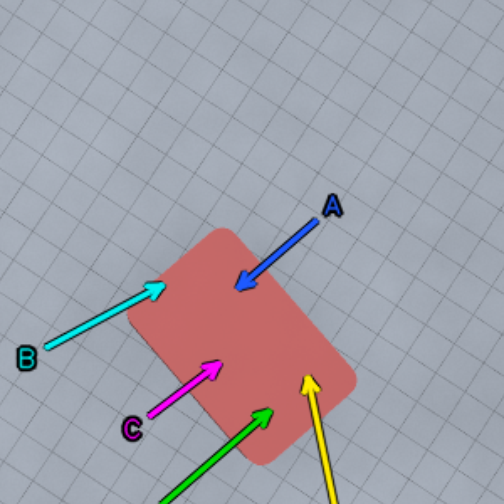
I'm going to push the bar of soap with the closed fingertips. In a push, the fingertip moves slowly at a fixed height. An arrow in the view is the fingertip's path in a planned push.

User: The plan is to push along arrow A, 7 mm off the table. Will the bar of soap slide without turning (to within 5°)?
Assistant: No
